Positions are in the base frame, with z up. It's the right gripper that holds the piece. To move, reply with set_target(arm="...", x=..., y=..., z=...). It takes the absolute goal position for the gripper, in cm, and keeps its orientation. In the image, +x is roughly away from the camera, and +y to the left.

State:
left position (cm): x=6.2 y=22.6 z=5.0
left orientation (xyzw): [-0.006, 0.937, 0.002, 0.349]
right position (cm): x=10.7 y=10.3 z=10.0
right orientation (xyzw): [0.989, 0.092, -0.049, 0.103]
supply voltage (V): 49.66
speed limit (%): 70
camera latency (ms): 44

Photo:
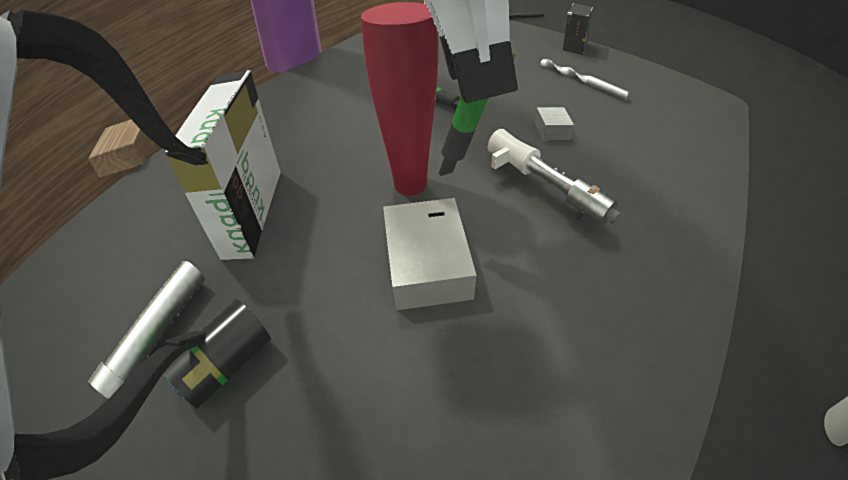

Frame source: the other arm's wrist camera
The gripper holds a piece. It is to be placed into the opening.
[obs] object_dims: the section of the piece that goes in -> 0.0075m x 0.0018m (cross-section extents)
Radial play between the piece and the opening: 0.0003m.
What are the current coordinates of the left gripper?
x=6.2 y=22.6 z=5.0

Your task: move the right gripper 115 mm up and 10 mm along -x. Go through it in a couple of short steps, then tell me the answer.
Now at x=10.7 y=10.3 z=10.0
Move by x=-1.0 y=0.0 z=11.5
x: 10.7 - 1.0 = 9.7
y: 10.3 + 0.0 = 10.3
z: 10.0 + 11.5 = 21.5
So: set_target(arm="right", x=9.7, y=10.3, z=21.5)
